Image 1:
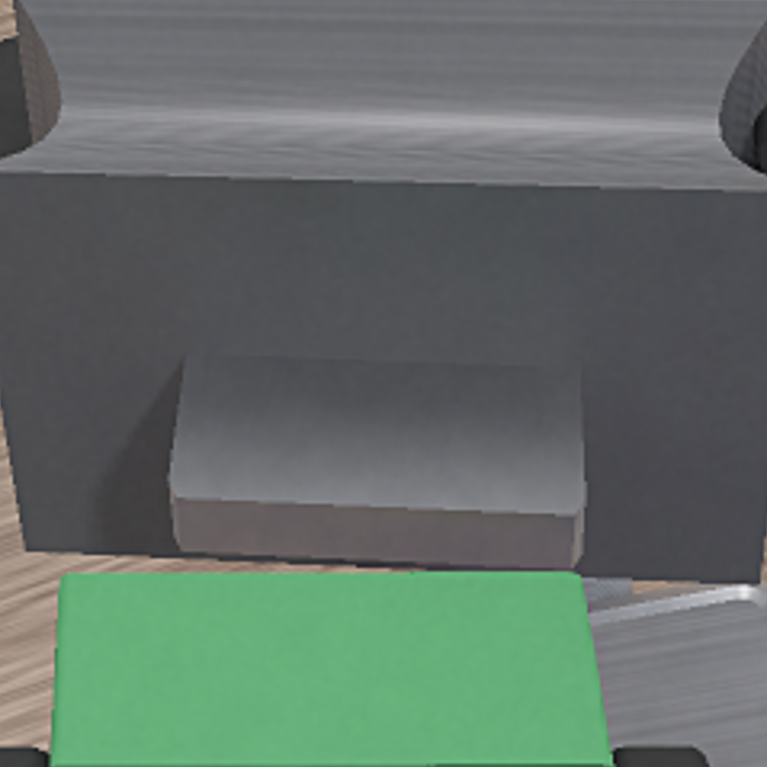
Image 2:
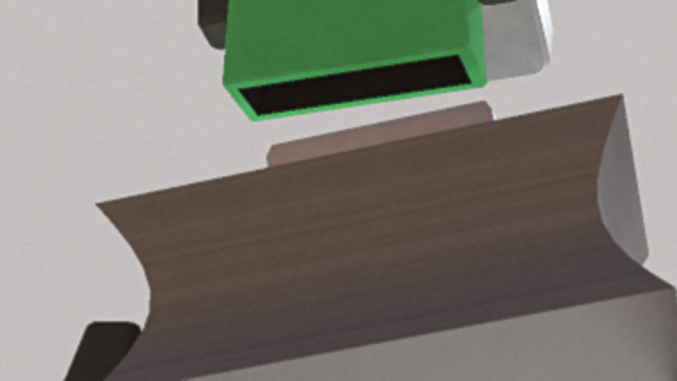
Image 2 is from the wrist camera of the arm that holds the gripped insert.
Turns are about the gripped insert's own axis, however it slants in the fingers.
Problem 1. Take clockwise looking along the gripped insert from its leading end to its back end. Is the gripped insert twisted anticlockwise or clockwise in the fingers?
clockwise
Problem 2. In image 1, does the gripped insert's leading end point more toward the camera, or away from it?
toward
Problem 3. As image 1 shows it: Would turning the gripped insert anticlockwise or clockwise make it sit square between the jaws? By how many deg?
anticlockwise, 15°
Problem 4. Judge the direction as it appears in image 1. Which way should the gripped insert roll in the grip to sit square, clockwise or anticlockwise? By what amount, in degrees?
anticlockwise, 15°
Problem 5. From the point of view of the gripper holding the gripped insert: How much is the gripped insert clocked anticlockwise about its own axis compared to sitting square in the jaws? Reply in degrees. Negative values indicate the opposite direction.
15
